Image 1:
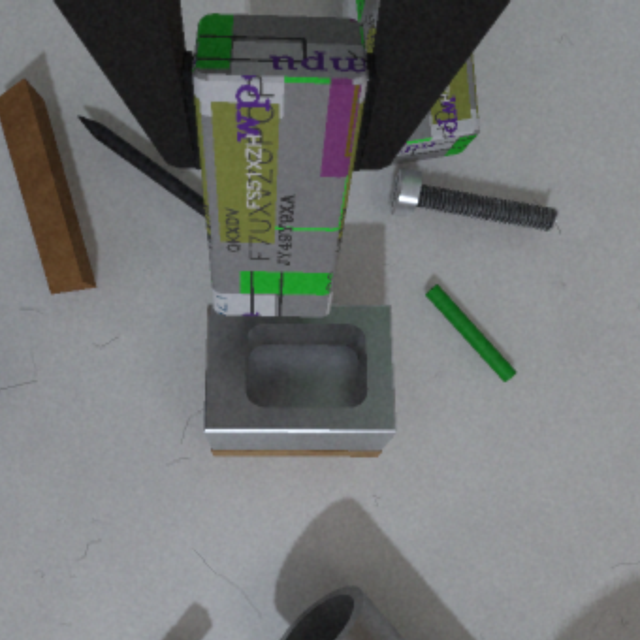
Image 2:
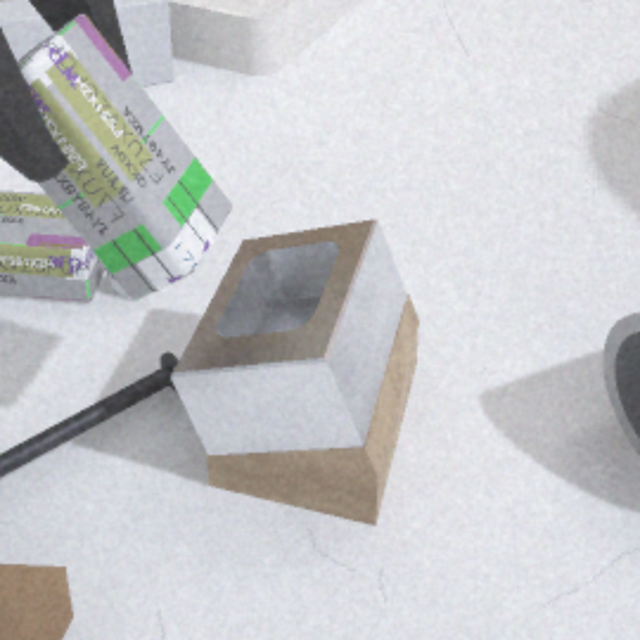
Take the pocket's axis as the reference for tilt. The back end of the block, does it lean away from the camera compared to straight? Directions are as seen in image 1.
Yes

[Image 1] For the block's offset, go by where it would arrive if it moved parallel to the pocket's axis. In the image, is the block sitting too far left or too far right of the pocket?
Left

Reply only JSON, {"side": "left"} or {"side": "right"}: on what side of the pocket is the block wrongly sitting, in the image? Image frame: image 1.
{"side": "left"}

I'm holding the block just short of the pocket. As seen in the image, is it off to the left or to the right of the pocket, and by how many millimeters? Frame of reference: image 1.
To the left, 8.6 mm

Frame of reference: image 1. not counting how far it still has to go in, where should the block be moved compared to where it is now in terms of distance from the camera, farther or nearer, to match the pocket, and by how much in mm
nearer, 10.3 mm

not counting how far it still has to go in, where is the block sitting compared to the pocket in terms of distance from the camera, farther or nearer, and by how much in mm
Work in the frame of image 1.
farther, 10.3 mm
